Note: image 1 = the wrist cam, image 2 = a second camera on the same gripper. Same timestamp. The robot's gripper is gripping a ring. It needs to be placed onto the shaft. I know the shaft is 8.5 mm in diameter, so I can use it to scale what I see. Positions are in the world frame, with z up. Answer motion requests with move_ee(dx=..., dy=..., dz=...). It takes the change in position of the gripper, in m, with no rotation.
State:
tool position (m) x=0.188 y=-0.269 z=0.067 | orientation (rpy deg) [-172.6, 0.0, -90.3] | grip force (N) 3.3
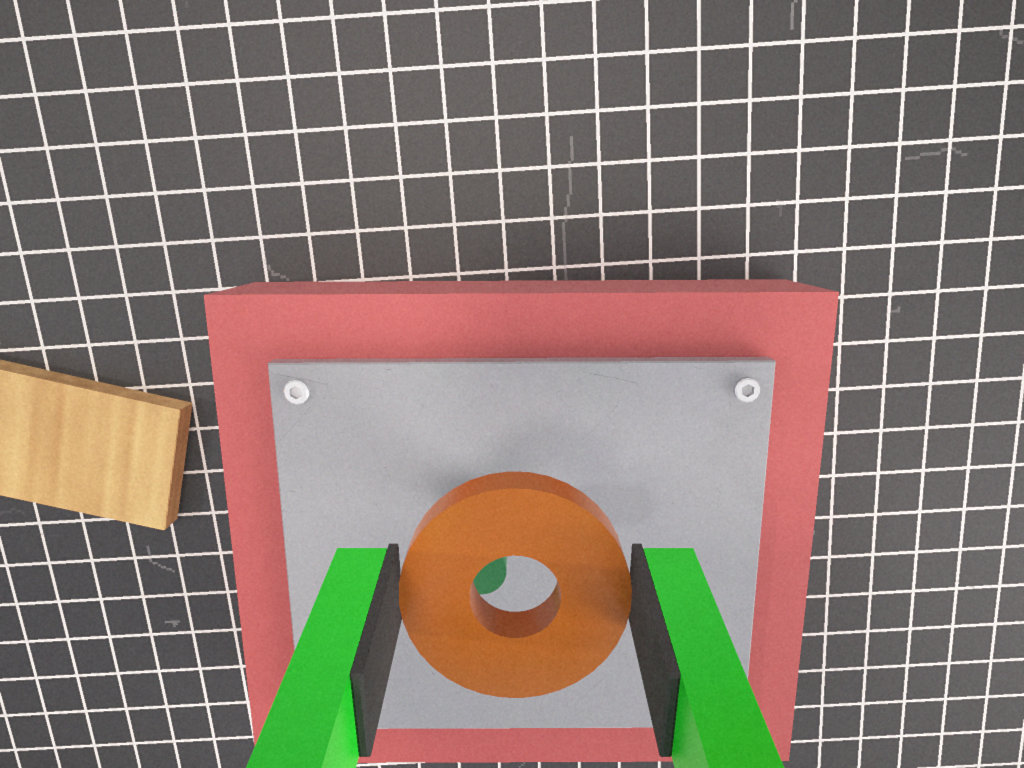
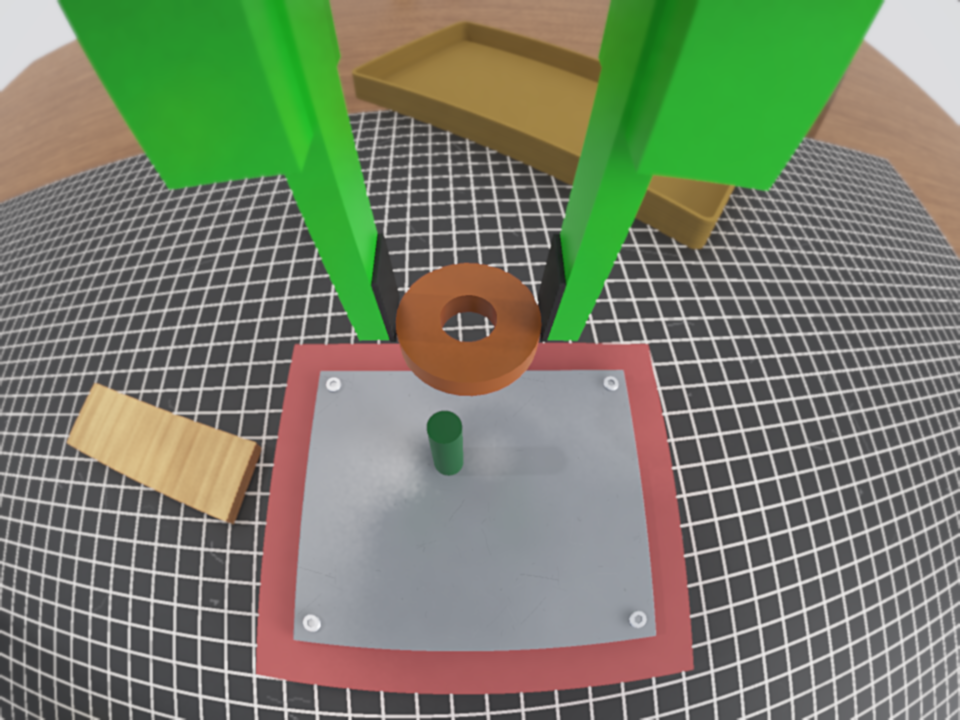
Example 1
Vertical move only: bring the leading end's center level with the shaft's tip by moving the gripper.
move_ee(dx=0.000, dy=0.000, dz=-0.022)
